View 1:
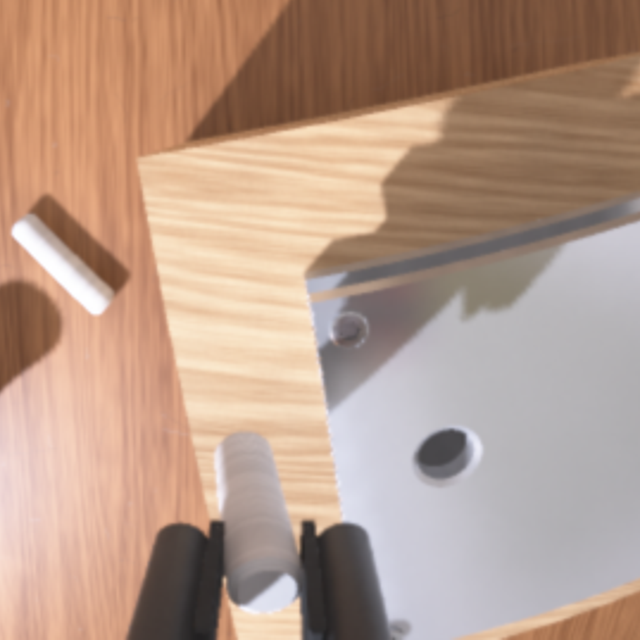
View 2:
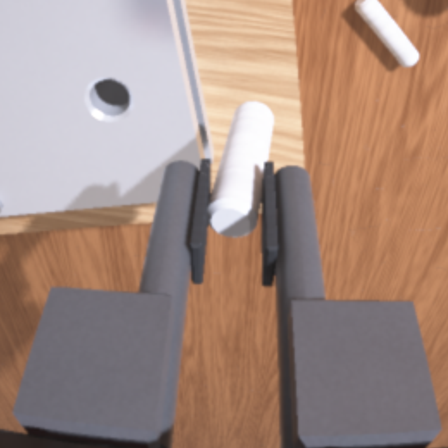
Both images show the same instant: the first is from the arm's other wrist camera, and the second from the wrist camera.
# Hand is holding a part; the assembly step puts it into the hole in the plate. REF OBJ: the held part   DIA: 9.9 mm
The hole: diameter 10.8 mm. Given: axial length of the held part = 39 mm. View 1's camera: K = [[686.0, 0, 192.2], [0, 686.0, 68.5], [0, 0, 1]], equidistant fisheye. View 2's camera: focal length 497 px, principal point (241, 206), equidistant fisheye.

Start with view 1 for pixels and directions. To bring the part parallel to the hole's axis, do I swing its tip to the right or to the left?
Right

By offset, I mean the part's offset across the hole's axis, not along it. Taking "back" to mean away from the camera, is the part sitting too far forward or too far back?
too far forward

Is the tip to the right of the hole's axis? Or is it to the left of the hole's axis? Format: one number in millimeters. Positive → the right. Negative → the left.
-34.7

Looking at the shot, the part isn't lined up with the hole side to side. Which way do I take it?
Right
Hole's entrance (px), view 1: (447, 457)
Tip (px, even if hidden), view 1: (243, 452)
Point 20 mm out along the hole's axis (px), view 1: (477, 513)
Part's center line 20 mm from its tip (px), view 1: (253, 513)
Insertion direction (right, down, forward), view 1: [0.10, 0.07, 0.99]
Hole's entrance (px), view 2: (108, 100)
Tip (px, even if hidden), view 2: (253, 116)
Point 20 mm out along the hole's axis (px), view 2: (88, 145)
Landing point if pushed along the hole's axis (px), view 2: (253, 115)
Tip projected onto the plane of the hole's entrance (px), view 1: (243, 451)

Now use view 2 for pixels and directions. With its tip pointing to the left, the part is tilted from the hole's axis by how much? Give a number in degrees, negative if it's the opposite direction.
-6

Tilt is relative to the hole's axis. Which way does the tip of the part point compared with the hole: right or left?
Right
